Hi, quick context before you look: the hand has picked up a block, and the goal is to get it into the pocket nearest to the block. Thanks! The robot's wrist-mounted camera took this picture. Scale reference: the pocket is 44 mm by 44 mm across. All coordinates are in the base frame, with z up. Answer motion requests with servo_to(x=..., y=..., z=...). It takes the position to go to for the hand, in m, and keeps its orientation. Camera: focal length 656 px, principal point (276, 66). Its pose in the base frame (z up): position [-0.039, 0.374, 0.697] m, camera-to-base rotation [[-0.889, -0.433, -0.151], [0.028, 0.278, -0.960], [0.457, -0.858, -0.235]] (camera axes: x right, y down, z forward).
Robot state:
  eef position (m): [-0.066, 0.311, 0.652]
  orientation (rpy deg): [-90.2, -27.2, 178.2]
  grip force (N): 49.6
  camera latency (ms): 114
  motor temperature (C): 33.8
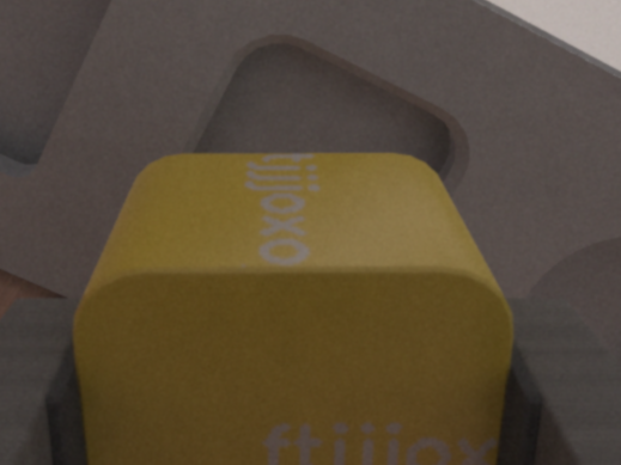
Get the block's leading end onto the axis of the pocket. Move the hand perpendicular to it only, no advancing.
servo_to(x=-0.070, y=0.311, z=0.655)
